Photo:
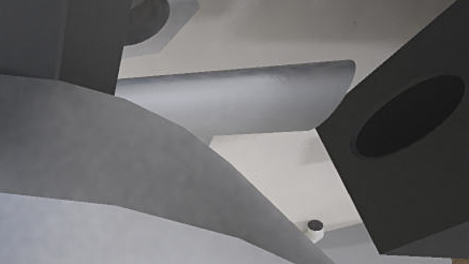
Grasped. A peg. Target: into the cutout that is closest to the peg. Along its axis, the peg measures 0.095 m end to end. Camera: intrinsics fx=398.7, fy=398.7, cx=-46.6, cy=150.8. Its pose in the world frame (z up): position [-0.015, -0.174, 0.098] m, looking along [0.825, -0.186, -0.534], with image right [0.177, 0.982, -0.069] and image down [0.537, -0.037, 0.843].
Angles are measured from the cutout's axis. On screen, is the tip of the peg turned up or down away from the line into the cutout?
up

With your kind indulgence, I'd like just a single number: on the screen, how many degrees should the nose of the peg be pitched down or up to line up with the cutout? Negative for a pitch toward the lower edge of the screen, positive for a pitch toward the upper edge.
-6°

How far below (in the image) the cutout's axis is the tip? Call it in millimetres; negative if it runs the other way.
-4

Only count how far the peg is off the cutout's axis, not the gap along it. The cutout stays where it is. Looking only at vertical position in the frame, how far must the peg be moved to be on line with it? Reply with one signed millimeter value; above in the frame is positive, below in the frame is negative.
-4 mm

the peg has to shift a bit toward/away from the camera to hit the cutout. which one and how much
toward, 3 mm

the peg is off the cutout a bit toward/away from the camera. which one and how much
away, 3 mm

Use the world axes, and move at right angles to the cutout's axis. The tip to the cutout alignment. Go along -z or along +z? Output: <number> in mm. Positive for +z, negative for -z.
5

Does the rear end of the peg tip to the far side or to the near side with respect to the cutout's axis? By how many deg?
far side, 7°

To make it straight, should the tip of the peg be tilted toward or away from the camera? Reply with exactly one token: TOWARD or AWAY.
AWAY

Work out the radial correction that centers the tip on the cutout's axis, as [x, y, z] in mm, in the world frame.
[0.3, 0.0, 5.1]

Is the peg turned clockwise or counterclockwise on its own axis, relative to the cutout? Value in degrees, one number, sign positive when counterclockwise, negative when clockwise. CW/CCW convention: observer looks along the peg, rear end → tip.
3

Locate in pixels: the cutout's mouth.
(399, 119)

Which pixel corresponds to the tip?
(325, 98)

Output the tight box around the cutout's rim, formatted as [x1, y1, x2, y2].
[352, 75, 460, 157]

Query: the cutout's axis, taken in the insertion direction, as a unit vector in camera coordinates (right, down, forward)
[1.00, 0.03, -0.08]

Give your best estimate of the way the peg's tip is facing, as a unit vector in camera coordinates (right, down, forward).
[0.98, -0.05, -0.20]

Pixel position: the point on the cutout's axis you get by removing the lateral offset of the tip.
(334, 118)

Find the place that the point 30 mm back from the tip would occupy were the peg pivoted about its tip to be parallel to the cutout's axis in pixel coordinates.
(179, 95)

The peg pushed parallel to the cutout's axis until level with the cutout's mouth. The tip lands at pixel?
(387, 99)
